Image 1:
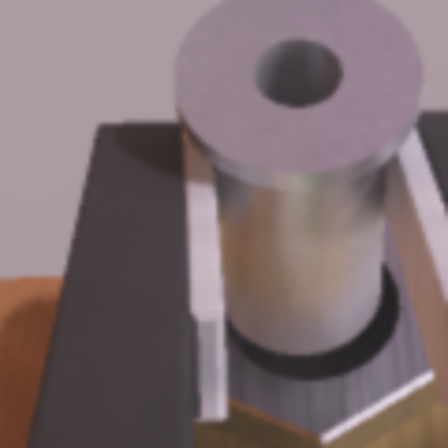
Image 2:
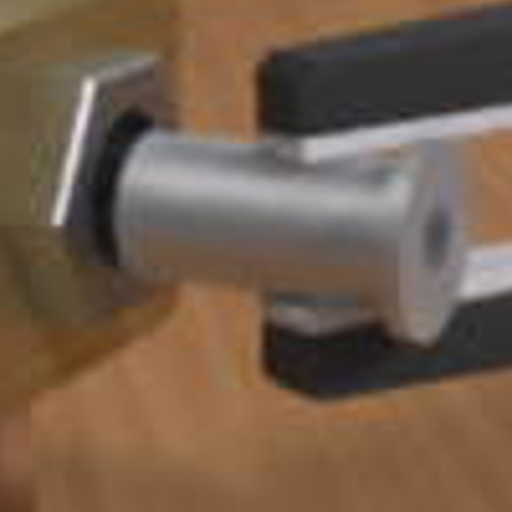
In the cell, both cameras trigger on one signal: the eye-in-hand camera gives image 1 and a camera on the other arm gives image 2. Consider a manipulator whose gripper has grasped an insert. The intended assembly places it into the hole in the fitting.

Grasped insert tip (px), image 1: (300, 286)
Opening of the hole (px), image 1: (311, 304)
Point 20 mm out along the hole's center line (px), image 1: (310, 164)
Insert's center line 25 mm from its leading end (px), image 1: (298, 102)
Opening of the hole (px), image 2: (128, 191)
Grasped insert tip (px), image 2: (149, 204)
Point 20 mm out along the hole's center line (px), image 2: (327, 216)
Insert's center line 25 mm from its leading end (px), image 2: (401, 236)
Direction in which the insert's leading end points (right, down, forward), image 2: [-0.92, -0.15, 0.35]
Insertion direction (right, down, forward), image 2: [-0.92, -0.15, 0.35]
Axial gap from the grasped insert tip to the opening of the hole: 2.3 mm
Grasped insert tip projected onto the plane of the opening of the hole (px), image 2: (127, 201)
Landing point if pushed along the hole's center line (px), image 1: (300, 301)
